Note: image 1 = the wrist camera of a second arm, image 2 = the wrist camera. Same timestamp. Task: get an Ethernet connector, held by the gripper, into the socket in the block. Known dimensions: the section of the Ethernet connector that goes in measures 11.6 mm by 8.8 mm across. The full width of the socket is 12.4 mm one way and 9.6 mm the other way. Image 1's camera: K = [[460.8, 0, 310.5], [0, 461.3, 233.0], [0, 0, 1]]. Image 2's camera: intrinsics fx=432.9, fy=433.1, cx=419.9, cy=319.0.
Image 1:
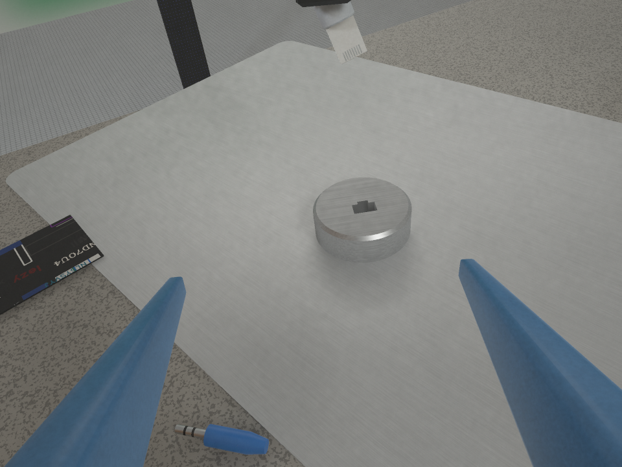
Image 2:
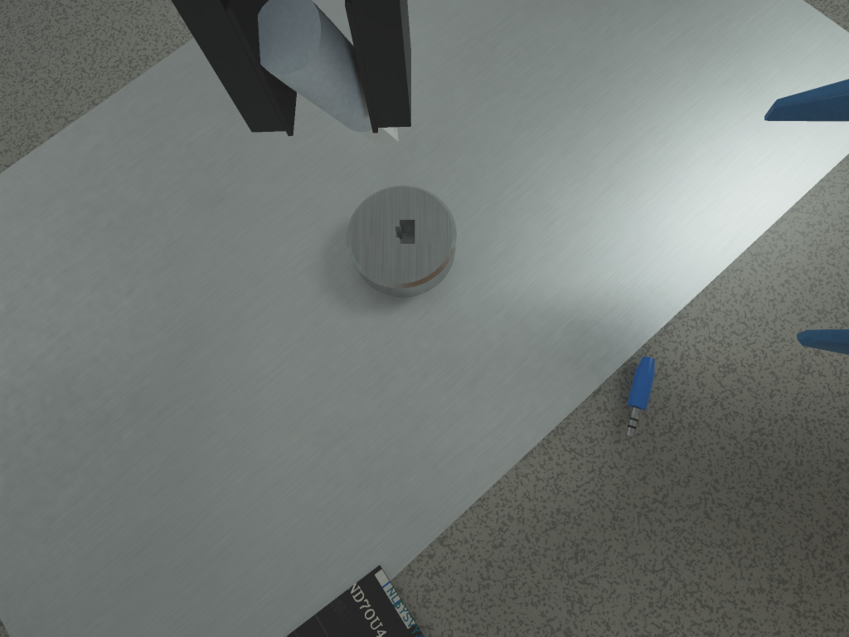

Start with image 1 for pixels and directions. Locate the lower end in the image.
[353, 57]
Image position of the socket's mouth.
[364, 207]
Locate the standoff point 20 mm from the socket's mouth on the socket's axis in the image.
[363, 177]
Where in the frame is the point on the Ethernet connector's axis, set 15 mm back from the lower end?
[338, 21]
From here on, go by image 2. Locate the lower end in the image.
[386, 122]
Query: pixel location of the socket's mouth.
[407, 231]
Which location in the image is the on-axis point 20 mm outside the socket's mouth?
[403, 212]
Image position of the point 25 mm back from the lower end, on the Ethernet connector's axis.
[348, 88]
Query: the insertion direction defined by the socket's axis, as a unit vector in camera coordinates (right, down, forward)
[0.04, 0.22, 0.97]
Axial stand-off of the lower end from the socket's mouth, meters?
0.0819 m
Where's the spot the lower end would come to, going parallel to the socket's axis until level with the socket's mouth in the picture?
[407, 237]
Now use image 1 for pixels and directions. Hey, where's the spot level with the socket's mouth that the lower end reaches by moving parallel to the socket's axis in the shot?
[359, 208]
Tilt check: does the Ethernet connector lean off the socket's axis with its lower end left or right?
right
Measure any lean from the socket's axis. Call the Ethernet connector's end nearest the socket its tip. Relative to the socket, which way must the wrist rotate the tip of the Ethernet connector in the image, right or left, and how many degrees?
Left, 20.8 degrees
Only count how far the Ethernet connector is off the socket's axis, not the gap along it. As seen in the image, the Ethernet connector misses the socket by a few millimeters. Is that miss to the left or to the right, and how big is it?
To the left, 2.7 mm
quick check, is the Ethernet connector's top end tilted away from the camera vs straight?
yes
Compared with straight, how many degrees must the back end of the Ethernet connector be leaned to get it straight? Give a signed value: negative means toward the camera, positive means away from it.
-11.9°
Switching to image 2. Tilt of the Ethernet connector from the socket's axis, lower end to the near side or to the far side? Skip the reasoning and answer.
far side
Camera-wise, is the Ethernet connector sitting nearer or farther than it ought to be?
nearer
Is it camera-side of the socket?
Yes.
